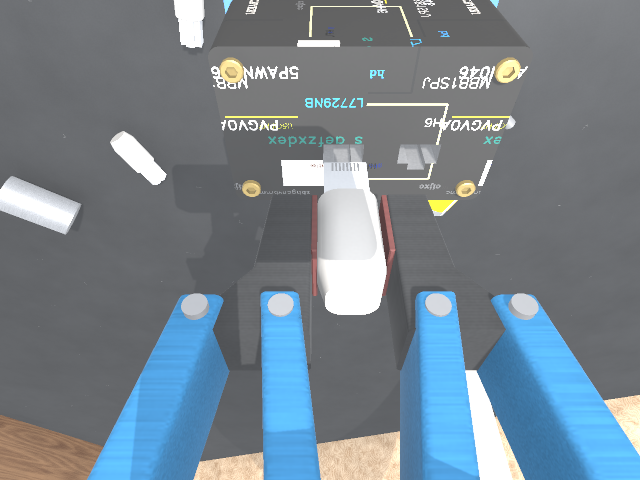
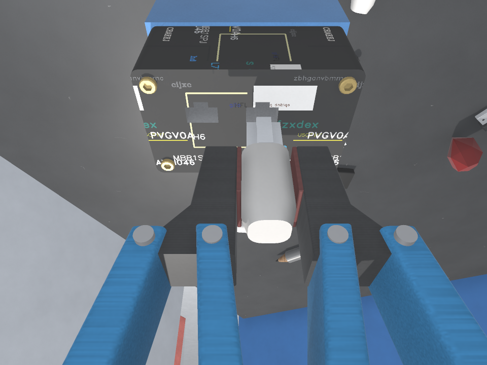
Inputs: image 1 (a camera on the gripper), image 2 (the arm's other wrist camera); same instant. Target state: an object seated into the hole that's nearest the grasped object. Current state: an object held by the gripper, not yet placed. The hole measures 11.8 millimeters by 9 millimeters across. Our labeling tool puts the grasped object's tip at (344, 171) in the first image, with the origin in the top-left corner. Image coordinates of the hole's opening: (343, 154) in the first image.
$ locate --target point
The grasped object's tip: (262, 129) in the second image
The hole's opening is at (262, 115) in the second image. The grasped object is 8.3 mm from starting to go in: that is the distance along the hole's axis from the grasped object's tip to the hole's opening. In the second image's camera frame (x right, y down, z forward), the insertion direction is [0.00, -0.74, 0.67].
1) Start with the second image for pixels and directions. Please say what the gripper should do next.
It's lined up and straight, so guide it straight in.
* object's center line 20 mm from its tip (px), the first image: (347, 222)
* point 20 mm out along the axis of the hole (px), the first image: (346, 199)
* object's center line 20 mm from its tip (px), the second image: (265, 169)
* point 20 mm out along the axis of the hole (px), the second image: (264, 151)
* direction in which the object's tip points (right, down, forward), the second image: [0.00, -0.74, 0.67]
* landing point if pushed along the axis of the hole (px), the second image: (262, 115)
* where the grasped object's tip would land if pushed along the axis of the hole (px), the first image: (343, 154)
